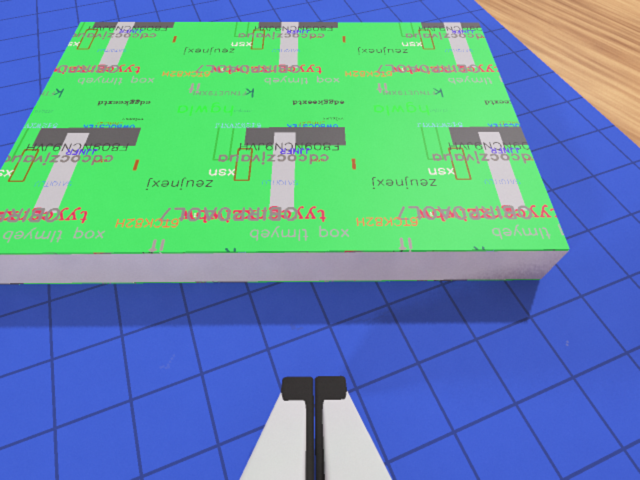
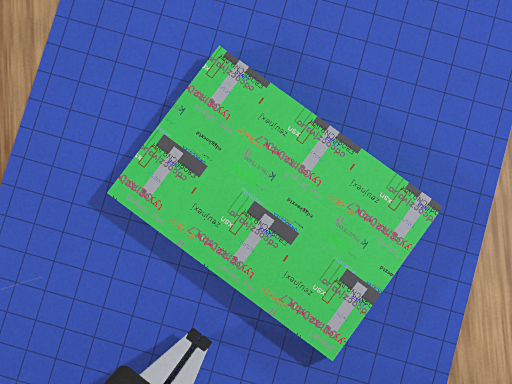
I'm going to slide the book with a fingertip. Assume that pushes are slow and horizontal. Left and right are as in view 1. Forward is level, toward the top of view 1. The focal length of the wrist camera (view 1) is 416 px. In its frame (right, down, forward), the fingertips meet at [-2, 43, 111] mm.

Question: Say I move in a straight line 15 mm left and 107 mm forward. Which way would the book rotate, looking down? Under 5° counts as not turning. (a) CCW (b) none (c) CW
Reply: b

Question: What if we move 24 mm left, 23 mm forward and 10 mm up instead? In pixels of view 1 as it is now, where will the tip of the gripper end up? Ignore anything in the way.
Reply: [229, 305]

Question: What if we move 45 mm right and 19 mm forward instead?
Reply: [467, 334]
